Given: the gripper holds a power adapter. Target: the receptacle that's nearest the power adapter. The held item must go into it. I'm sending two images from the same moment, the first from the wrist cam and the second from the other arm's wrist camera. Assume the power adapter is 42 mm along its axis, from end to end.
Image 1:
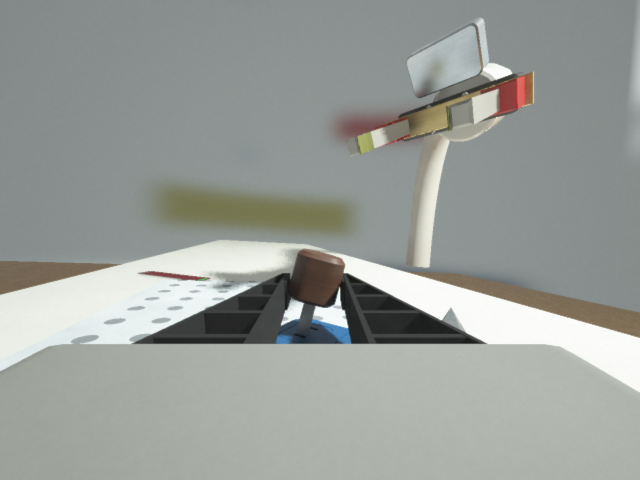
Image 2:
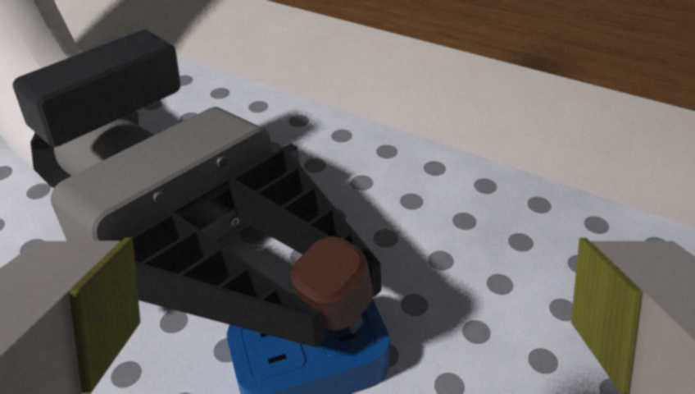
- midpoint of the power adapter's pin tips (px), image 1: (302, 328)
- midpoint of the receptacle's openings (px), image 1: (306, 331)
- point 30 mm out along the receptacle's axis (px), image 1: (309, 276)
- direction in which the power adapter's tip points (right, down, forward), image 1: [-0.25, 0.97, 0.03]
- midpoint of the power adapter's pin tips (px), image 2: (345, 319)
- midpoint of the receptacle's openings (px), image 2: (342, 325)
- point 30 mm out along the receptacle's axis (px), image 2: (341, 278)
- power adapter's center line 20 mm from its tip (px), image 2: (337, 295)
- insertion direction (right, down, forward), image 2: [0.00, 0.72, 0.70]
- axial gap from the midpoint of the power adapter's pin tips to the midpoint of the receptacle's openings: 1.6 mm
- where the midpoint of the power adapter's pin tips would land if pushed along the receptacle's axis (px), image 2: (345, 321)
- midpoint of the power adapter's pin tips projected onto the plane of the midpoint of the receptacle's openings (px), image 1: (302, 331)
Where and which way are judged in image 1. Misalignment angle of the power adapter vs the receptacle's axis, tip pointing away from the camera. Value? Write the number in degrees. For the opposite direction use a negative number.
0.9
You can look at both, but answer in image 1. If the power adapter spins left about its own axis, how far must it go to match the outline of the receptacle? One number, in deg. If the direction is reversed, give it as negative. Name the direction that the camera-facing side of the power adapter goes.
28.9
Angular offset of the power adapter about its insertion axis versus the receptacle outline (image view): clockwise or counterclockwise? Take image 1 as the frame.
counterclockwise
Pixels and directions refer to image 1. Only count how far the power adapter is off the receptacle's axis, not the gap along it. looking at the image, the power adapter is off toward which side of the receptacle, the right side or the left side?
the left side
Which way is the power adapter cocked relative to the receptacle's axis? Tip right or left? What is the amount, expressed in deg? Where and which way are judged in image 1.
11.0° left
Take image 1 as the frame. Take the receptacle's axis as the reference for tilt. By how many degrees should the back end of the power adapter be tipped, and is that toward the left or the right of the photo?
11.0°, toward the left.
